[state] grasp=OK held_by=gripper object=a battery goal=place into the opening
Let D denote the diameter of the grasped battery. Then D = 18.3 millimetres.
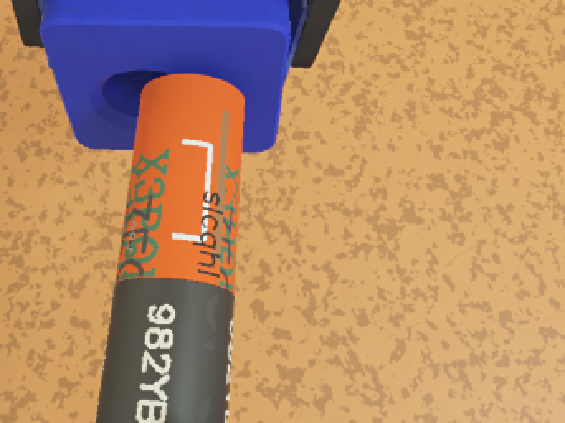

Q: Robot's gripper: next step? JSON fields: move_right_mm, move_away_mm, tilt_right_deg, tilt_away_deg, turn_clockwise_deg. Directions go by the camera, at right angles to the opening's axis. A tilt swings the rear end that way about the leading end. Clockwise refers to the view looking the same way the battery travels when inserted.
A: {"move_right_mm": -7.8, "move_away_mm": 8.0, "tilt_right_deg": 2, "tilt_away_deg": -5, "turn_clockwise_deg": 0}
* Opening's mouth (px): [150, 103]
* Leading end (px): [193, 96]
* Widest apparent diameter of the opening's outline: 99 px
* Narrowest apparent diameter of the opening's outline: 51 px
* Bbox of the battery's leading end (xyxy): [142, 71, 243, 118]
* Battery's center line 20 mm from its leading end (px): [182, 206]
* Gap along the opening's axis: 2.7 mm
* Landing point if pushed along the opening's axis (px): [193, 83]
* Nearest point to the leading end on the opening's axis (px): [149, 116]
